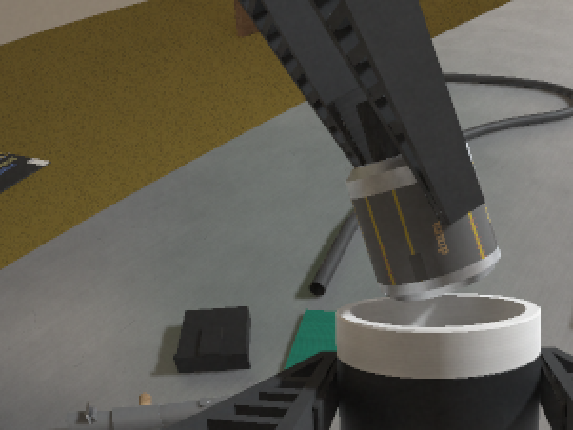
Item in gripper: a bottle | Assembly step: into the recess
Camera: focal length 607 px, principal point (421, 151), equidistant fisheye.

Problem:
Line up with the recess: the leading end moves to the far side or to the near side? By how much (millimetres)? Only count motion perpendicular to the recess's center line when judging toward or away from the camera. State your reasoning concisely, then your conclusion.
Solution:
Leading end at (443, 280), recess at (438, 308)
Gap along the axis ≈ 3.9 mm
Pushed straight in, it lands at (443, 299)
Its miss has a component of 9.4 px to the far side
Scale that way ≈ 0.86 px/mm
Offset = 9.4 / 0.86 = 10.9 mm
Answer: 10.9 mm to the near side

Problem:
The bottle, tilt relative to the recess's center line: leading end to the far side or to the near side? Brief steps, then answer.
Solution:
If it were straight, the bottle would be seen about 82° from end-on
It's seen about 76° from end-on
Its tail end leans 82 - 76 = 6° to the near side, so its leading end points to the far side
Answer: Far side

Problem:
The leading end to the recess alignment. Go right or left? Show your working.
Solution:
Leading end at (443, 280), recess at (438, 308)
Gap along the axis ≈ 3.9 mm
Pushed straight in, it lands at (443, 299)
Its miss has a component of 5.4 px right
Scale that way ≈ 5.09 px/mm
Offset = 5.4 / 5.09 = 1.1 mm
Answer: Left

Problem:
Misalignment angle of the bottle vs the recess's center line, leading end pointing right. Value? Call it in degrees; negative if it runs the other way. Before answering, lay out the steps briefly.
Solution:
Leading end at (443, 280)
20 mm back along its center line: (414, 188)
If it were straight, that would be at (441, 183)
The difference has a component of 27.4 px left
At about 4.93 px/mm, that's 27.4 / 4.93 = 5.6 mm
Its tail end leans asin(5.6 / 20) = 16° that way, so its leading end points right
Answer: 16
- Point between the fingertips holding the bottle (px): (432, 212)
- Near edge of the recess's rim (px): (437, 326)
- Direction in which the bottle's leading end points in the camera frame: [0.29, 0.96, 0.03]
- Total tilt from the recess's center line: 17°
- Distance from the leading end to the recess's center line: 10.9 mm
